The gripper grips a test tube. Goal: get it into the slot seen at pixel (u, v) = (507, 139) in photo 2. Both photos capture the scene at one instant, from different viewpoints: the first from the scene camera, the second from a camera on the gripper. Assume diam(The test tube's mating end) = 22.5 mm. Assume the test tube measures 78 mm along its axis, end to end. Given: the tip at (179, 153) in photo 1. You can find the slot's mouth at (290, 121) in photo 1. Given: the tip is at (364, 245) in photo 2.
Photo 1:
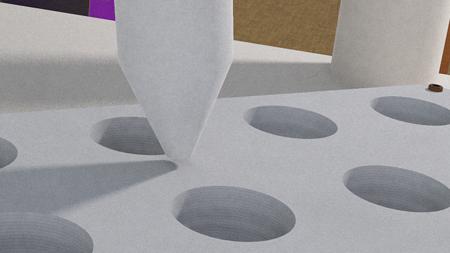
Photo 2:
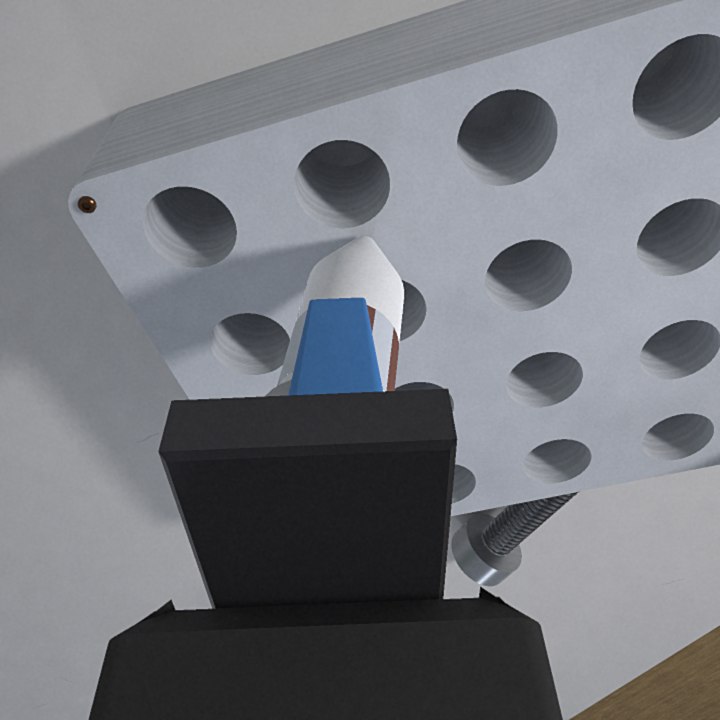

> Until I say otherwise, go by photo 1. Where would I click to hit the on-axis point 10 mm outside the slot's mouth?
(296, 82)
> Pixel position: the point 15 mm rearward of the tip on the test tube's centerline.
(176, 83)
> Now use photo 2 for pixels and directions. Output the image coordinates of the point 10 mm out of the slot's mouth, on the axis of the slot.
(515, 158)
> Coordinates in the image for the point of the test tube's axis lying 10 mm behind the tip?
(360, 267)
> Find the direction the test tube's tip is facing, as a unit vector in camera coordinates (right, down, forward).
[0.11, -0.66, 0.75]
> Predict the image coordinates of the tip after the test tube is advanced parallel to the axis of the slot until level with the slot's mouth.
(364, 241)
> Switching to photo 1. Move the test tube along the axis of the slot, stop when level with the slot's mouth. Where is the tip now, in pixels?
(178, 162)
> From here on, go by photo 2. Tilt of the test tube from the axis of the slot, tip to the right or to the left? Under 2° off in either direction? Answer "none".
right
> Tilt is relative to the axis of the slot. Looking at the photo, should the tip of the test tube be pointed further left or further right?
It should be pointed further left.
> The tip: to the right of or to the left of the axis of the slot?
left
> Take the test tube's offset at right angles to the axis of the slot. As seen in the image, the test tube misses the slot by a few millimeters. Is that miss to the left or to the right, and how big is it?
To the left, 38.5 mm
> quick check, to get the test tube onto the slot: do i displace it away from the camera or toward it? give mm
toward the camera, 17.0 mm
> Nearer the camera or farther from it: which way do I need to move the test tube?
Nearer the camera.
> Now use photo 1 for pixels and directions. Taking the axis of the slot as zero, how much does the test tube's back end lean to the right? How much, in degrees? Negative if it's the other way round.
-7
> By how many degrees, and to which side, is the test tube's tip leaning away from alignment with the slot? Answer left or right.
7 degrees, right
